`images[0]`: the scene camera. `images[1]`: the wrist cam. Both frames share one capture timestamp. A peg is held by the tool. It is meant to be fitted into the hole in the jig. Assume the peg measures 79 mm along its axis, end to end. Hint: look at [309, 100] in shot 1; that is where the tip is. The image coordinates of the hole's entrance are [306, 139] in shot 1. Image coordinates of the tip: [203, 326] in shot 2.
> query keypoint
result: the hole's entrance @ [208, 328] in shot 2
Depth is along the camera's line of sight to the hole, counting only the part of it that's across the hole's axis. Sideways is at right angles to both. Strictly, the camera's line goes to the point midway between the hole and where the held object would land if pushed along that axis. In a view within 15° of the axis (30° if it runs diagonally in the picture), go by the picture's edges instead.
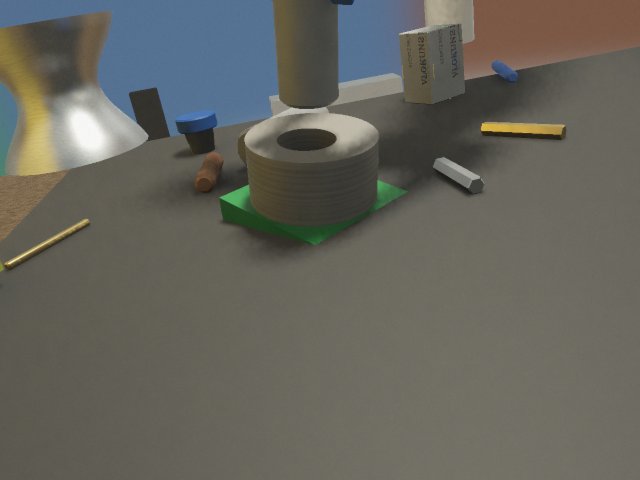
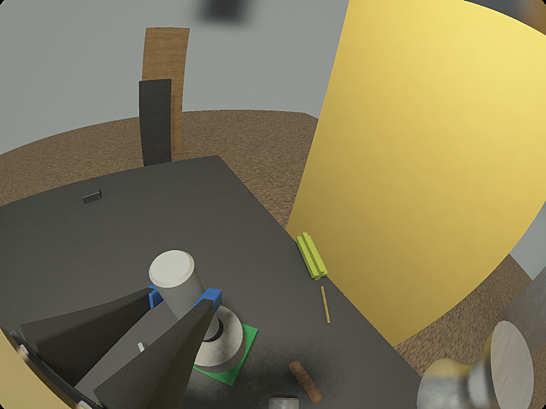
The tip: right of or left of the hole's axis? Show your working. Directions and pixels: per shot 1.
Tip at [309, 100], hole at [306, 139]
Gap along the axis ≈ 16.3 mm
Pushed straight in, it lands at [310, 134]
Its miss has a component of 3.8 px right
Scale that way ≈ 2.15 px/mm
Offset = 3.8 / 2.15 = 1.8 mm
Final answer: right
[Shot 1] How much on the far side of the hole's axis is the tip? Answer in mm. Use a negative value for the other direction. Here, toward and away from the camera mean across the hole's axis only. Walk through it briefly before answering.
Shot 1: tip at [309, 100], hole at [306, 139]
Shot 2: tip at [203, 326], hole at [208, 328]
Let g be the gap along the axis, d the offset away from shot 1's camera, and s the offset to the right in shot 1
s ≈ 1.8 mm
In shot 1 it looks 17.1 mm out along the axis: 0.93 g + 0.37 d = 17.1
In shot 2 it looks 3.1 mm out along the axis: 0.45 g - 0.88 d + 0.17 s = 3.1
Solving: g = 16.3 mm, d = 5.2 mm
Final answer: 5.2
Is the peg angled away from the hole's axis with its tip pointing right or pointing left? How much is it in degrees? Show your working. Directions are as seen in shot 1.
Tip at [309, 100]
30 mm back along its center line: [306, 31]
If it were straight, that would be at [306, 31]
The difference has a component of 0.0 px left
At about 2.35 px/mm, that's 0.0 / 2.35 = 0.0 mm
Its rear end leans asin(0.0 / 30) = 0° that way
Final answer: 0 degrees
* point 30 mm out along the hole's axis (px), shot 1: [303, 73]
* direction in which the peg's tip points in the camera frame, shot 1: [0.03, 0.85, 0.53]
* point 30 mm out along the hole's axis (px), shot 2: [199, 313]
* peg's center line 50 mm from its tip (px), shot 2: [184, 294]
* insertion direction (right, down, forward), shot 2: [-0.01, 0.83, 0.55]
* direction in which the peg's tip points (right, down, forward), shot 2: [-0.01, 0.83, 0.55]
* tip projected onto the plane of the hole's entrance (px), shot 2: [208, 333]
